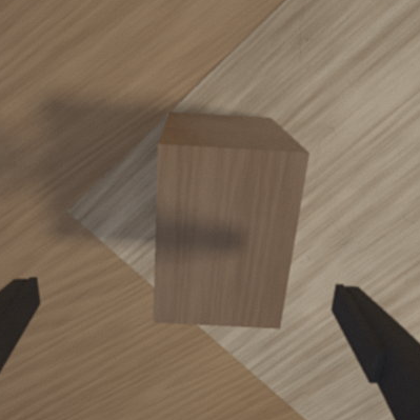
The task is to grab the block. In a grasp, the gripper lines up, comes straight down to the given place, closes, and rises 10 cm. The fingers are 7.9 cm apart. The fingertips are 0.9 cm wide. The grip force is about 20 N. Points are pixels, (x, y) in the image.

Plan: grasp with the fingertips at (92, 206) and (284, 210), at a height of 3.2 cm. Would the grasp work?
Yes.
